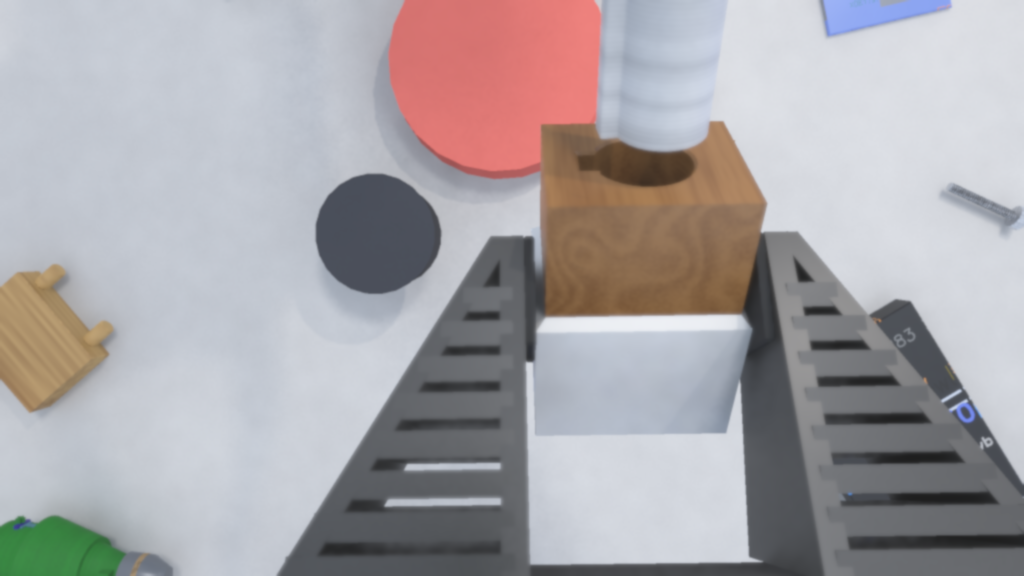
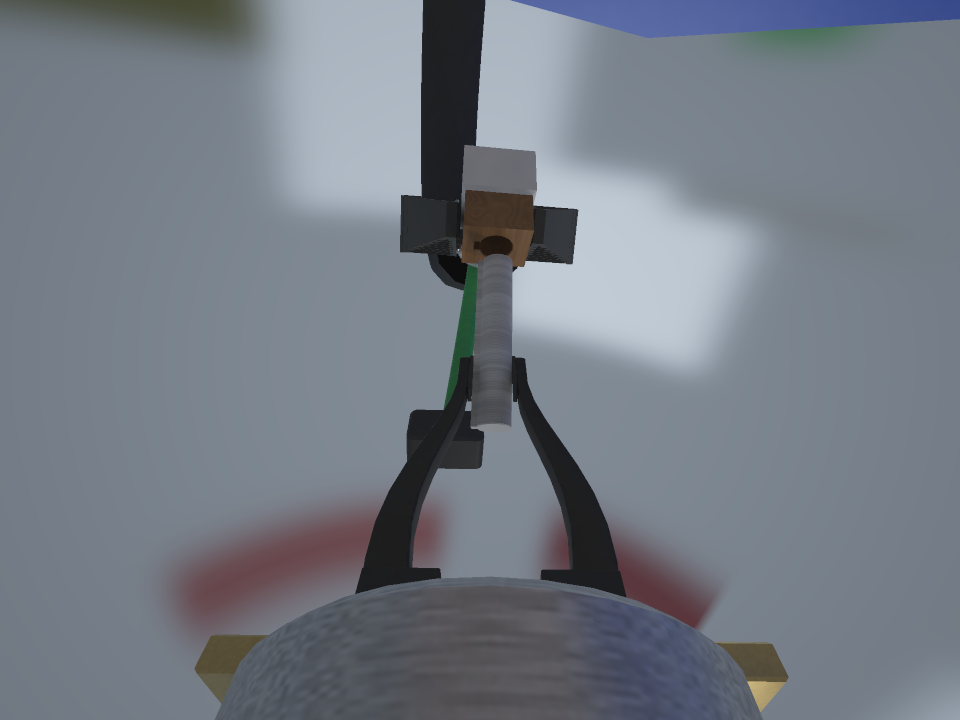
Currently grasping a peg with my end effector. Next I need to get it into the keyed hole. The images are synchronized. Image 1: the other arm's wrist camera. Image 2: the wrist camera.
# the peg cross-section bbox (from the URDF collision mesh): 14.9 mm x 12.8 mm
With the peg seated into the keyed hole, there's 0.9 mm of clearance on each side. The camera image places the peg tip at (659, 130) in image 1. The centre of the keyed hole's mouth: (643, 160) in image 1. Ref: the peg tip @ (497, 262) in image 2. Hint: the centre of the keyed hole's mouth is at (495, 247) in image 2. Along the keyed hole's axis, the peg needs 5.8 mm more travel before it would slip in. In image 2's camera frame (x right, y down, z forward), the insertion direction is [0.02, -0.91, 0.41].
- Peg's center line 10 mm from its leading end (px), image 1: (666, 58)
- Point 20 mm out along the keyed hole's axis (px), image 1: (658, 19)
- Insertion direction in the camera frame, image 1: [0.02, 0.79, 0.62]
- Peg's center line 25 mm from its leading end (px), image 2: (496, 312)
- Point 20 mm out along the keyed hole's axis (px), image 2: (495, 286)
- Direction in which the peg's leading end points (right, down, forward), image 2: [0.03, -0.91, 0.41]
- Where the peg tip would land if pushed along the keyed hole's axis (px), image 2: (497, 251)
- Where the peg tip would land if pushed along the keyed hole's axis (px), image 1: (654, 168)
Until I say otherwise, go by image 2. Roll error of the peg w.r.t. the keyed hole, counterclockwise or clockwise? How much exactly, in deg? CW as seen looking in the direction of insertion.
5 deg counterclockwise
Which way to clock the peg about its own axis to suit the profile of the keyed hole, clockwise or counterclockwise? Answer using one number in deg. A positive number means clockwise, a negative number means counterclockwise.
5
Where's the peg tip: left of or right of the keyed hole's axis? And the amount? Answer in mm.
1.0 mm right
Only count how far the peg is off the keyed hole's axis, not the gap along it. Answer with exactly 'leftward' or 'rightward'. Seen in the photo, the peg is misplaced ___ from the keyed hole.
rightward
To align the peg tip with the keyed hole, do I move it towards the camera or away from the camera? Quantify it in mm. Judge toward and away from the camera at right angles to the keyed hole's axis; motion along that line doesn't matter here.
2.7 mm towards
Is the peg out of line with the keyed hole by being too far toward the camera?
No
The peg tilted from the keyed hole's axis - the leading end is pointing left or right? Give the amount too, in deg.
1 deg right
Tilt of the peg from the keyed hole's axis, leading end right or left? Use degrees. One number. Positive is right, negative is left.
1
